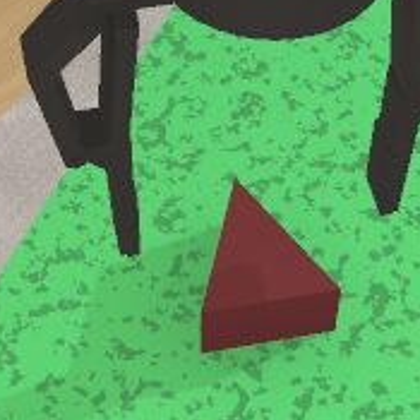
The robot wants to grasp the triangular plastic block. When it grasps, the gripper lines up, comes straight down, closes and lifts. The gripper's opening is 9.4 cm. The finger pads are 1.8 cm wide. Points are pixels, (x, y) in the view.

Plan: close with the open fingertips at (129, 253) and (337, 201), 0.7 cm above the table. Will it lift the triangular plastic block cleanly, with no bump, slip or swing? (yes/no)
yes
